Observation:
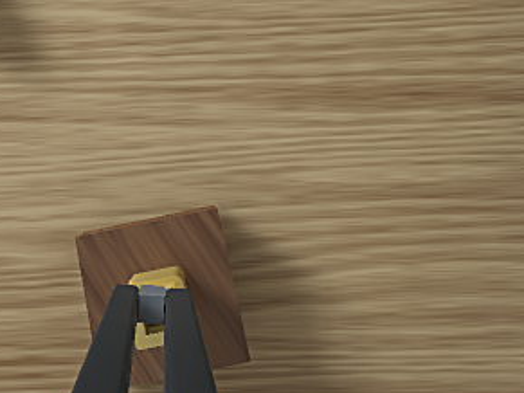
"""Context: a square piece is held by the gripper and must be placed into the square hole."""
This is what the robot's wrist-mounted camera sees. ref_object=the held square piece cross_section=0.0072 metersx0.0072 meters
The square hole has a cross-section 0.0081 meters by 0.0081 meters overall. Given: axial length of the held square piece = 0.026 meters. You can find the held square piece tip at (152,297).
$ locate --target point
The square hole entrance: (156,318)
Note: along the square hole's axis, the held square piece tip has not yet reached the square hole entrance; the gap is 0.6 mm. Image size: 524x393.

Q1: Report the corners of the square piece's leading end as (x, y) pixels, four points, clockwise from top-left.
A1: (141,284), (164,285), (163,311), (139,309)
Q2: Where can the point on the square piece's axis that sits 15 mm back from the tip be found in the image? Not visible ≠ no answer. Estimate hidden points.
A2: (151,303)
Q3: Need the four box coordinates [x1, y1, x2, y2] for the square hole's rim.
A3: [140, 302, 172, 335]
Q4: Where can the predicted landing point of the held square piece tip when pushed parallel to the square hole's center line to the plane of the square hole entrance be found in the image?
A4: (152,297)
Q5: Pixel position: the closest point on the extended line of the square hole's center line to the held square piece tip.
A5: (156,319)
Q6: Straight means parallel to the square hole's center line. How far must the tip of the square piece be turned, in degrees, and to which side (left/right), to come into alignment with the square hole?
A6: 3 degrees, right
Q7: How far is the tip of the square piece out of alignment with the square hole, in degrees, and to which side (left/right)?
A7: 3 degrees, left
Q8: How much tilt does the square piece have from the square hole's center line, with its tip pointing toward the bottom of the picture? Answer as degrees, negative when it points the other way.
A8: +6
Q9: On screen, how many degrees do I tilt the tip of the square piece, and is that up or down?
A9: 6°, up
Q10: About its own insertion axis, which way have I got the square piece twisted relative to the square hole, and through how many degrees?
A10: Clockwise, through 15 degrees.
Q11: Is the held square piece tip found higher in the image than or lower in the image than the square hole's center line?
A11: Higher
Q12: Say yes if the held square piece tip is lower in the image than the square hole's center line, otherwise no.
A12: No
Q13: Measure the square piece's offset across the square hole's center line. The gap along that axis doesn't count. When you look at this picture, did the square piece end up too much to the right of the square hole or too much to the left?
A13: left
